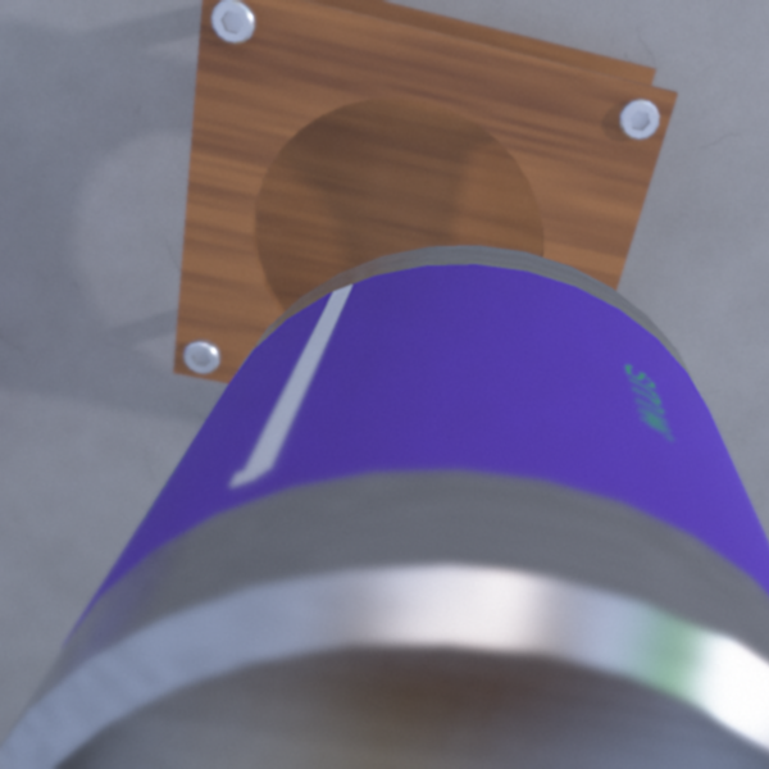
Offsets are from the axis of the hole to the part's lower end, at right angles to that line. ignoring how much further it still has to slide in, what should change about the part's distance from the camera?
make it farther
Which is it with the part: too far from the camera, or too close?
Too close to the camera, 11.0 mm.
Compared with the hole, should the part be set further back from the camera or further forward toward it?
Further back
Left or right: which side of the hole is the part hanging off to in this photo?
right
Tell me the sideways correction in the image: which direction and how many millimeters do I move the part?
Left, 12.5 mm
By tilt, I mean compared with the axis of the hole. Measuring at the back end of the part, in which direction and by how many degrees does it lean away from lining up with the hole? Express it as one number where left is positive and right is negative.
+2°
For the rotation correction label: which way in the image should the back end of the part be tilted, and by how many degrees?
Right, 2°
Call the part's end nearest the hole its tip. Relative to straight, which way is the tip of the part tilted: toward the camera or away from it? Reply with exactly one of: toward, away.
away
